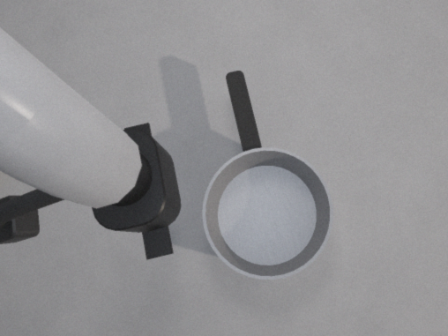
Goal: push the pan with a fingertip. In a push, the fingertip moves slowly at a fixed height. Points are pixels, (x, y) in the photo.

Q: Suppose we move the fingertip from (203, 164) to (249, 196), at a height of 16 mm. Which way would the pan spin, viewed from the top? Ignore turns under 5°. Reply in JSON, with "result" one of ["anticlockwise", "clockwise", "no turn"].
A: {"result": "no turn"}
